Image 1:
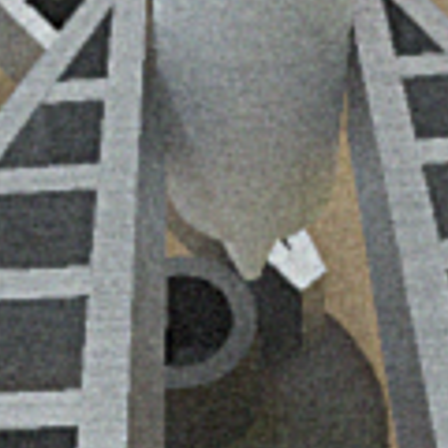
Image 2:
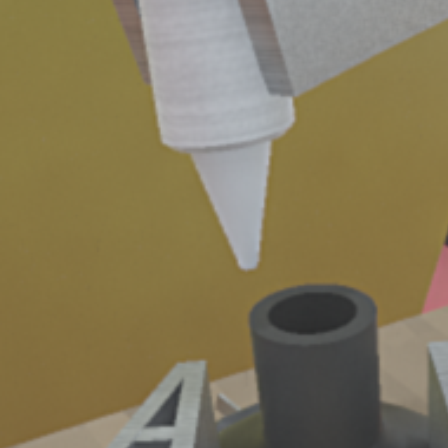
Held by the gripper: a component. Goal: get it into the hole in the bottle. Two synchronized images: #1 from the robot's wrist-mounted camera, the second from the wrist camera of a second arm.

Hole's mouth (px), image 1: (180, 320)
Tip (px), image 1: (250, 270)
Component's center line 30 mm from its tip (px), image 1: (251, 91)
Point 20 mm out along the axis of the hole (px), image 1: (160, 218)
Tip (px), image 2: (249, 266)
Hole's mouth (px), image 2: (312, 312)
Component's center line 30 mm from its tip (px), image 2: (213, 27)
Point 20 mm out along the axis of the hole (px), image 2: (299, 158)
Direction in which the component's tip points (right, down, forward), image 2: [0.10, 0.88, 0.47]
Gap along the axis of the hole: 5.6 mm
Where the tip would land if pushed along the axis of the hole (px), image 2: (253, 305)
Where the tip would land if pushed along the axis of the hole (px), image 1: (252, 297)
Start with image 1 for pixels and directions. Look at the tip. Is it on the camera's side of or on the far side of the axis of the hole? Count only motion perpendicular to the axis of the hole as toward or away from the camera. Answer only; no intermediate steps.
Far side
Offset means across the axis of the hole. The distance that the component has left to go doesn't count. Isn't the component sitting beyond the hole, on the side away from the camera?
Yes
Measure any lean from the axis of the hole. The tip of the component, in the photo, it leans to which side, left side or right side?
left
